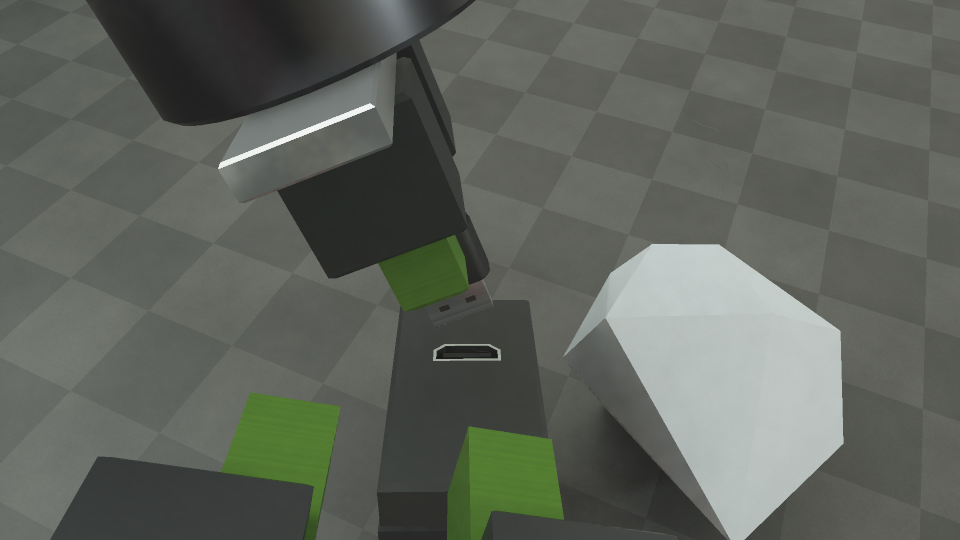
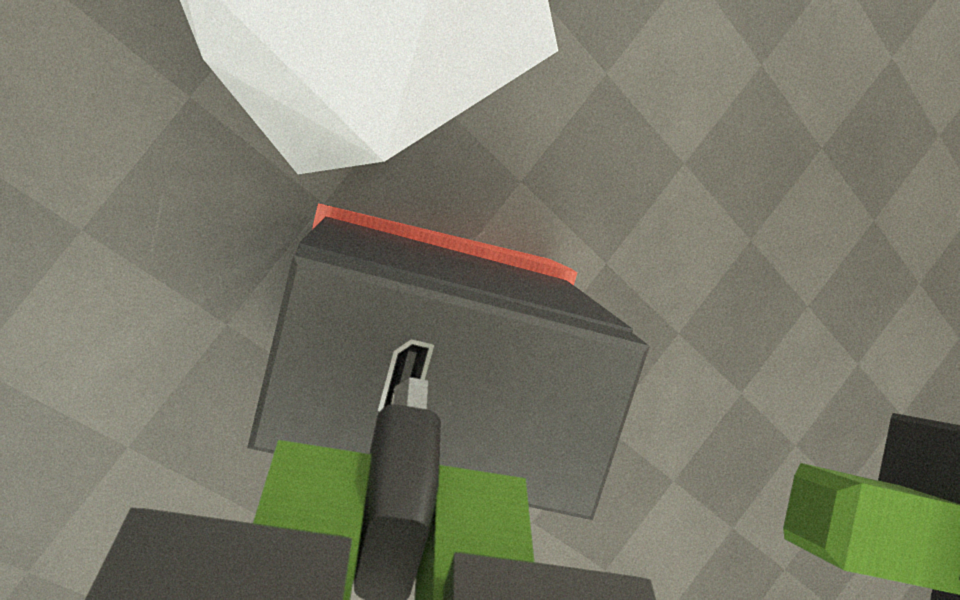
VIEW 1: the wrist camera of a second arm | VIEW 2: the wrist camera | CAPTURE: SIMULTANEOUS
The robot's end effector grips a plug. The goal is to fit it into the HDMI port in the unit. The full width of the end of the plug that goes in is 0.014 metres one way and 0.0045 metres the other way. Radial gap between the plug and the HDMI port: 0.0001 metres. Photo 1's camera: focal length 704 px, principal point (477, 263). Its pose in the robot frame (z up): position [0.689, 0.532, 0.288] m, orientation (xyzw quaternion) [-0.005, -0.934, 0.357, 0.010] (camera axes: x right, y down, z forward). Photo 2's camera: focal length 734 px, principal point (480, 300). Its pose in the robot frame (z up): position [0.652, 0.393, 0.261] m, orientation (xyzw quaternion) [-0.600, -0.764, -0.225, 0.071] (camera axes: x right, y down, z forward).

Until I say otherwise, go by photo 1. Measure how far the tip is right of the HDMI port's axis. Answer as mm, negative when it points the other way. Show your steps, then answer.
Tip at (463, 312), HDMI port at (467, 352)
Gap along the axis ≈ 11.5 mm
Pushed straight in, it lands at (463, 352)
Its miss has a component of 3.2 px left
Scale that way ≈ 4.28 px/mm
Offset = 3.2 / 4.28 = 0.7 mm
=> -0.7

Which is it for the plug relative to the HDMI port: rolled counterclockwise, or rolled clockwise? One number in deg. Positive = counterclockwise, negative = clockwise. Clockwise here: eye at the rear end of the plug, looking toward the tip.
4

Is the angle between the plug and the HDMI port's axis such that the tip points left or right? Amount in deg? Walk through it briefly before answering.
Tip at (463, 312)
10 mm back along its center line: (447, 277)
If it were straight, that would be at (463, 275)
The difference has a component of 16.3 px left
At about 4.6 px/mm, that's 16.3 / 4.6 = 3.5 mm
Its rear end leans asin(3.5 / 10) = 20° that way, so its tip points right
=> 20° right

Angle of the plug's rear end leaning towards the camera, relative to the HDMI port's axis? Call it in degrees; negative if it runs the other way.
1

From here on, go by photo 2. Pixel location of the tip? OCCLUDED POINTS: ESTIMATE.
(404, 413)

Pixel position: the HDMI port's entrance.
(404, 384)

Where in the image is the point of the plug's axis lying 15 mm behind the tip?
(397, 486)

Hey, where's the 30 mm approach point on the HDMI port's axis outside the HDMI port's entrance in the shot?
(408, 458)

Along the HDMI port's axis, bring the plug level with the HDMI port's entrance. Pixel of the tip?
(403, 389)

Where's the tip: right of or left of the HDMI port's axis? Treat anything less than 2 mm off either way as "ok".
ok
